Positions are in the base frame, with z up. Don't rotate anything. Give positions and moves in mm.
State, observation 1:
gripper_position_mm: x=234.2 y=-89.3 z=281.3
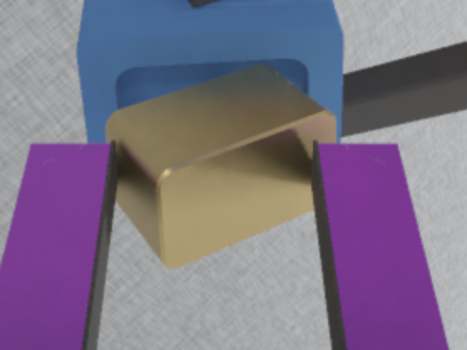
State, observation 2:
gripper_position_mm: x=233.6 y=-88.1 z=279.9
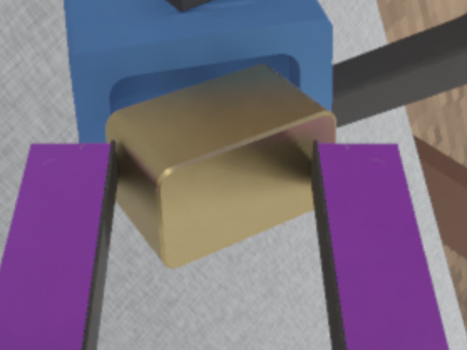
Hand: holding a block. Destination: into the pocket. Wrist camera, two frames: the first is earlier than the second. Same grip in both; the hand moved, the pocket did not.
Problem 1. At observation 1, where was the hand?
x=234.2 y=-89.3 z=281.3
